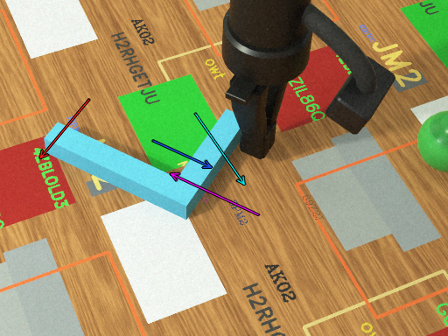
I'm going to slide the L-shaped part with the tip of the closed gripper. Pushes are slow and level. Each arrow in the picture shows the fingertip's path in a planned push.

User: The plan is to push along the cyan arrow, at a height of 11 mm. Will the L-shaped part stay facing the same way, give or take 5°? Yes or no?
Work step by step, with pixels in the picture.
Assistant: The push goes from (195, 113) to (244, 184).
In the picture, it goes mostly down.
The center of mass is at (155, 163).
The push's line passes right of the center of mass.
Pushing down, right of the center of mass, turns it clockwise.
Answer: No
